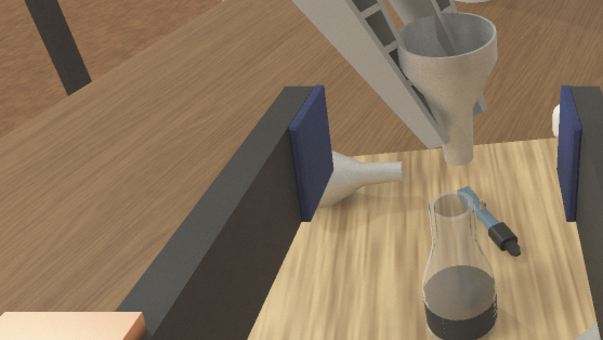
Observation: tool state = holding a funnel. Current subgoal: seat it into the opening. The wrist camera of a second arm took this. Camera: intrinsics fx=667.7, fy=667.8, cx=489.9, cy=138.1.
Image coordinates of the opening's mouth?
(451, 205)
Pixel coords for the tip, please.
(459, 157)
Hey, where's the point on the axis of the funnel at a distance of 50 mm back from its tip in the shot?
(447, 48)
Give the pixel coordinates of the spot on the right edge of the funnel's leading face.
(473, 155)
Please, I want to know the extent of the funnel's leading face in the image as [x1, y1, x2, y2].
[444, 148, 473, 165]
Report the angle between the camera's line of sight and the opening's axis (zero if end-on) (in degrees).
51°
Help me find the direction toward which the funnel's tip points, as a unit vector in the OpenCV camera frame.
[0.06, 0.81, 0.58]
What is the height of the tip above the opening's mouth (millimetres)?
29 mm
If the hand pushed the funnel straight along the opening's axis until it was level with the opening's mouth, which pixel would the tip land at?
(463, 212)
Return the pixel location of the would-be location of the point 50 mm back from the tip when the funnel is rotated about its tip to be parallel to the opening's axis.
(450, 46)
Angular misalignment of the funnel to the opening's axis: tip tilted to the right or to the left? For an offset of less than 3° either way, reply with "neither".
neither
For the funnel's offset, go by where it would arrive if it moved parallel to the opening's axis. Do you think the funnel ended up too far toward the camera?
Yes
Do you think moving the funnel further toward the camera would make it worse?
Yes
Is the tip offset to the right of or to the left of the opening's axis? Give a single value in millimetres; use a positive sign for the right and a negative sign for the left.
+5
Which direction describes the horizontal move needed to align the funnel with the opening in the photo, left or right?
Left
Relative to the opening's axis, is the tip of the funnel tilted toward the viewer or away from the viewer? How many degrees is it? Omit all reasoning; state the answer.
Away, 1°
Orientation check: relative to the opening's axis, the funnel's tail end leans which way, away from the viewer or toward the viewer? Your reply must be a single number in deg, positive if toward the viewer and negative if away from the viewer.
+1
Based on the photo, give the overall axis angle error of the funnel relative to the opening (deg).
2°
